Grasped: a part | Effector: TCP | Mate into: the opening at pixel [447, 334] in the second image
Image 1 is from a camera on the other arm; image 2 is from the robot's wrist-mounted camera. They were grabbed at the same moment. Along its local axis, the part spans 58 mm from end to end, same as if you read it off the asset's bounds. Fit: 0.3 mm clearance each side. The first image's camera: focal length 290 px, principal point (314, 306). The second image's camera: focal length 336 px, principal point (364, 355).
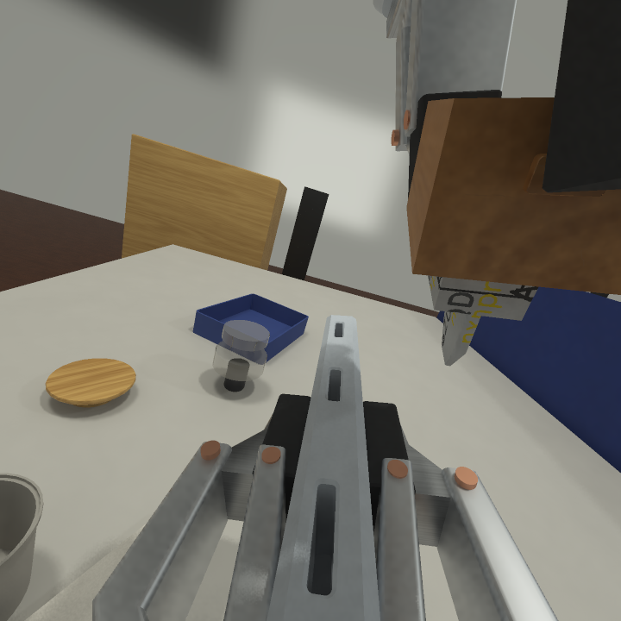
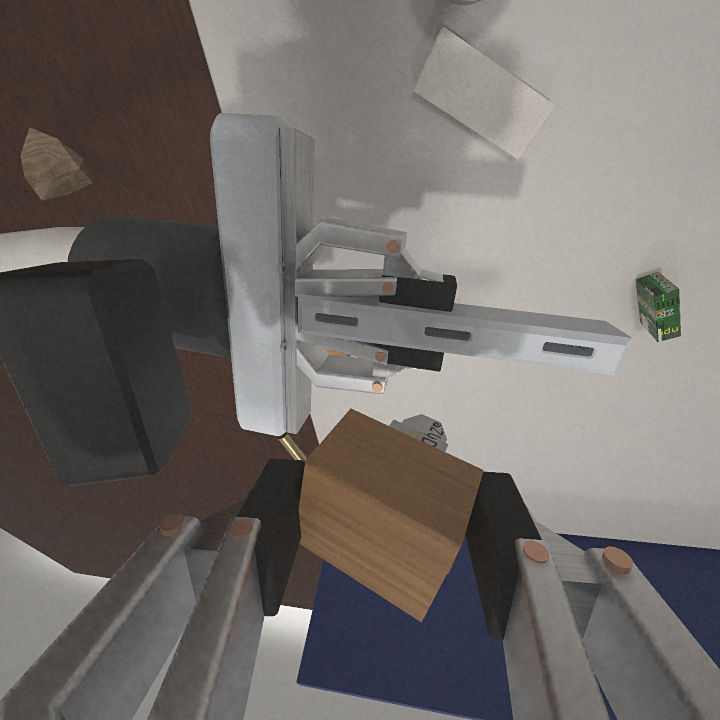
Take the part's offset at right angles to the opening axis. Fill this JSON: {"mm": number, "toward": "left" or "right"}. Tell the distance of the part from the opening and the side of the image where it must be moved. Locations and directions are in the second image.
{"mm": 9.1, "toward": "right"}
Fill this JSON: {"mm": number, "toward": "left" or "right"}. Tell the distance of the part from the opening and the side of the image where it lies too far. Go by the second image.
{"mm": 9.1, "toward": "left"}
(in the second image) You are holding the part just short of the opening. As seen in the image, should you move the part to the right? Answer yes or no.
Yes
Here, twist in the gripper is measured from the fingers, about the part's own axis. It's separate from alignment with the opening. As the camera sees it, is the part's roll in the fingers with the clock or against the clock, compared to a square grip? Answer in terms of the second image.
with the clock
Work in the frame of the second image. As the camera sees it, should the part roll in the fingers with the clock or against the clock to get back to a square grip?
against the clock
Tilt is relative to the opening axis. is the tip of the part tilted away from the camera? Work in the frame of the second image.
yes
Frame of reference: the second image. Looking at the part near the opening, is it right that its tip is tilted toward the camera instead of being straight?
No
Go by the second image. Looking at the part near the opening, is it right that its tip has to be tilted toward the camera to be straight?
Yes
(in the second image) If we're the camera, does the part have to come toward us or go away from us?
toward us
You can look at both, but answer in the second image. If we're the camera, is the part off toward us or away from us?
away from us
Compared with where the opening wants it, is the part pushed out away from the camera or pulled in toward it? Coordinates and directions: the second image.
Pushed out
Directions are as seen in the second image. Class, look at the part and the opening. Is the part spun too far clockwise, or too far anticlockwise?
clockwise
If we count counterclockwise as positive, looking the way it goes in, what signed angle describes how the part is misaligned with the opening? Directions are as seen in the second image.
-7°
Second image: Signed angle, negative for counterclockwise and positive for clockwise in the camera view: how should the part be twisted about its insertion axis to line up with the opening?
-7°
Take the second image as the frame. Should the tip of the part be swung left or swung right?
It should be swung left.
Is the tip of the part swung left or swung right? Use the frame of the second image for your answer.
It's swung right.
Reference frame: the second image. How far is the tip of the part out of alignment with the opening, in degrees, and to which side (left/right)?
16 degrees, right
